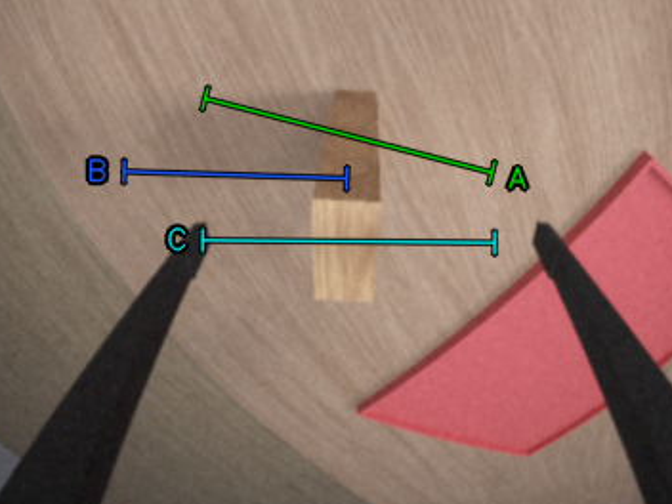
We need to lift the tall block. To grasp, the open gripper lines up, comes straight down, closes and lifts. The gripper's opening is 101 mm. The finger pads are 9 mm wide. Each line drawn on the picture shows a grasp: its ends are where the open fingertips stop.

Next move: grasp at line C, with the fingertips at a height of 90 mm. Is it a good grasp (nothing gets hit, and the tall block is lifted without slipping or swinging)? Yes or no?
Yes
